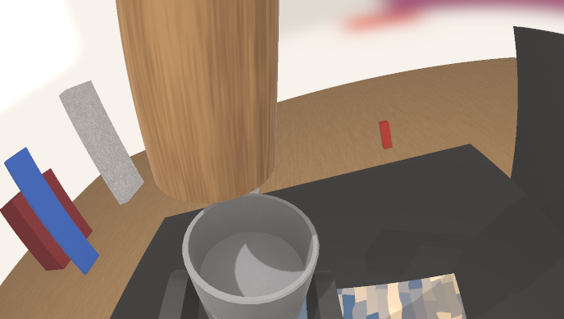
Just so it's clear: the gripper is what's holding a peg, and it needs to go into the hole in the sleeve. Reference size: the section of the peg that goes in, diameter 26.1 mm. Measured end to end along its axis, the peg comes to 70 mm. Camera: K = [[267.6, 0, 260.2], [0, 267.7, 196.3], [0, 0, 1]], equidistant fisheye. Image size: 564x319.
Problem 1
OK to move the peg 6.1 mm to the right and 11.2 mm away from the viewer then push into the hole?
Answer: No. That move goes the wrong way. Swing the peg's back end 2.0° toward the viewer, pivoting on its tip. Move the peg 6.1 mm to the right and 11.2 mm toward the viewer. Then guide it straight in.
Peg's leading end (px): (213, 161)
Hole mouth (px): (250, 239)
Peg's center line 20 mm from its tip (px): (203, 68)
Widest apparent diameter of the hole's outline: 125 px
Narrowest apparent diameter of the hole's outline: 100 px
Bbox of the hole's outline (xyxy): [188, 196, 313, 296]
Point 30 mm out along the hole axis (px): (244, 110)
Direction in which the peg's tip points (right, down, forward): [0.00, 0.75, 0.66]
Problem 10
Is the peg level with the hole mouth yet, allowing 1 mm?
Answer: No
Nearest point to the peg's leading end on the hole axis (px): (248, 194)
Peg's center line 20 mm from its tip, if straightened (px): (202, 69)
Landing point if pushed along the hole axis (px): (219, 206)
